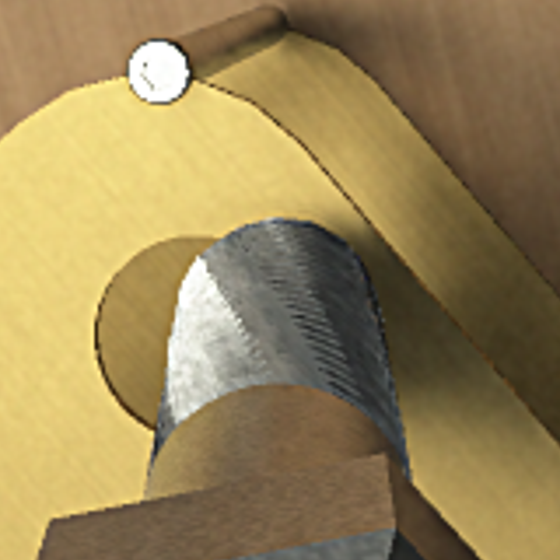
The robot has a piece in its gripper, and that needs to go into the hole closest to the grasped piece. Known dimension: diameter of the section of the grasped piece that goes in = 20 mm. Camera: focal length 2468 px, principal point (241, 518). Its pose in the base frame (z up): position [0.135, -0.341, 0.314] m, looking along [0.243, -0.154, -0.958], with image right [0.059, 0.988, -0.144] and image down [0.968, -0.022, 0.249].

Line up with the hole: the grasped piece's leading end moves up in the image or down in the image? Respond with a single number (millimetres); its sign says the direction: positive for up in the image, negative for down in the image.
-2.9

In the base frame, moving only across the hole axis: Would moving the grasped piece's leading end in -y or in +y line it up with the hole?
-y

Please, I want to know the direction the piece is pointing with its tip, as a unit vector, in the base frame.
[-0.05, -0.12, -0.99]

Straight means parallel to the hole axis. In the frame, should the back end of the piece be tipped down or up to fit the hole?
up

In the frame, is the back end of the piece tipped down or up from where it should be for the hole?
down

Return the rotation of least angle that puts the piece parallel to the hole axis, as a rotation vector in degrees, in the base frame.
[7, -3, 0]

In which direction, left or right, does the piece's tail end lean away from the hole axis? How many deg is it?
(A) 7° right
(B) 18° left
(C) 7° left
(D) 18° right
A
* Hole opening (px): (197, 340)
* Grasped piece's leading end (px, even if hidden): (279, 316)
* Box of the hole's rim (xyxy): [94, 235, 301, 442]
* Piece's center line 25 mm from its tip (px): (278, 379)
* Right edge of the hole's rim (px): (301, 343)
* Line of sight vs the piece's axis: 13°
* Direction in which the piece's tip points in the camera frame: [0.02, -0.30, 0.96]

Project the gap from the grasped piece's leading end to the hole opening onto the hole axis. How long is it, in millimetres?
Unclear when looking along the axis: roughly 0 to 17 mm. A side view would settle it.
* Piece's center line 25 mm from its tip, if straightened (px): (242, 366)
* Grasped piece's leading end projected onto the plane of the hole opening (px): (282, 313)
